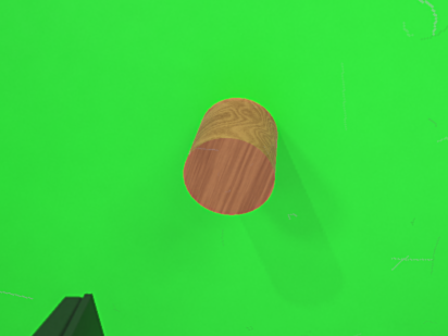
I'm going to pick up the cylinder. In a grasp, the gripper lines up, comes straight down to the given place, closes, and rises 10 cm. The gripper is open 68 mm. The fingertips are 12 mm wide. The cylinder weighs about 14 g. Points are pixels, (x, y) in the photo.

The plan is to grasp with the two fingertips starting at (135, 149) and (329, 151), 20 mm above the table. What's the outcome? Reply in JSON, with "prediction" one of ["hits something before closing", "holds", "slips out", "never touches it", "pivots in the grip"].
{"prediction": "holds"}
